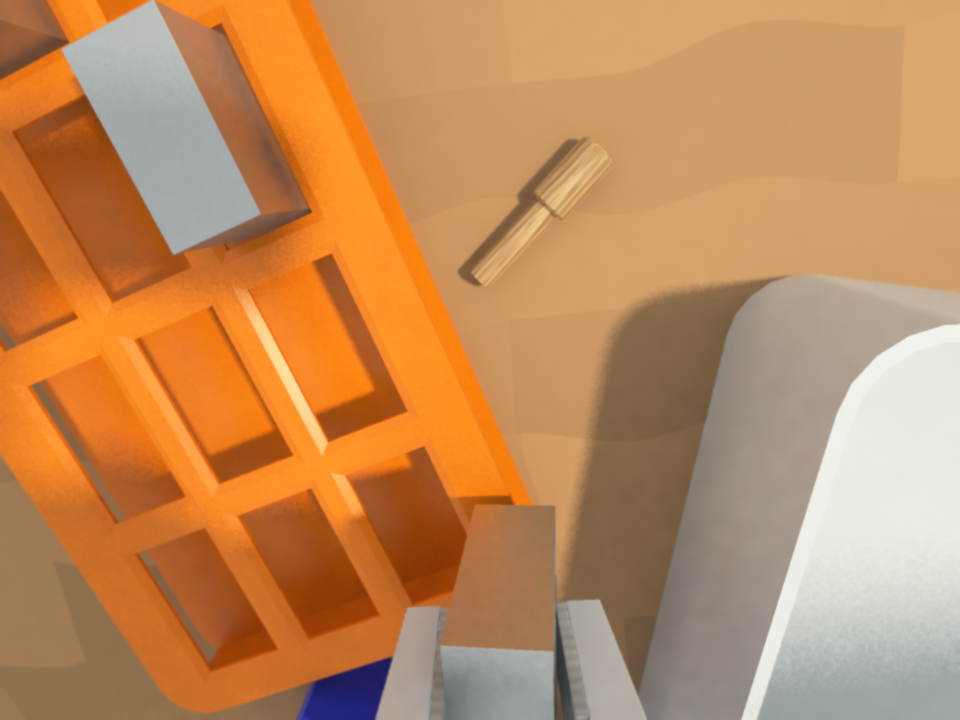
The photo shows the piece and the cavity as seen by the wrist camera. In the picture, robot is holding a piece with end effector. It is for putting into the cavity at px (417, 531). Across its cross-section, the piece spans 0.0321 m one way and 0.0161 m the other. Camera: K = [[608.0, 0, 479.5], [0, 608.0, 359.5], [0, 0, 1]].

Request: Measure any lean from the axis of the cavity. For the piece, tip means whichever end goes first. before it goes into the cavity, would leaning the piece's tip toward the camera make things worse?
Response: yes
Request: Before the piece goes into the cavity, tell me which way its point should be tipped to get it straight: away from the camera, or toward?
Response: Away
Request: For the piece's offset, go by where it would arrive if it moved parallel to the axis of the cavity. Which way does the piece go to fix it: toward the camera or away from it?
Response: Toward the camera, 4.0 mm.
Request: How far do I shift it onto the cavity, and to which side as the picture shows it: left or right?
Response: 21.9 mm to the left
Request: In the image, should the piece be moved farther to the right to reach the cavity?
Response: No
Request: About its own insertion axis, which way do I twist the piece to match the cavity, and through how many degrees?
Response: Counterclockwise, through 20 degrees.
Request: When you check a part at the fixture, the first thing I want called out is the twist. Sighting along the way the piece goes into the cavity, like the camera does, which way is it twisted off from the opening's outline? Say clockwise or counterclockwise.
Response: clockwise
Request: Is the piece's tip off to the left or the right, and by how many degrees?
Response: The right, 4°
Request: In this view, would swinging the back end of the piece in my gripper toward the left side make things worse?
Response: Yes
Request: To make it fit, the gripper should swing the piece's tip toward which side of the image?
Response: Left
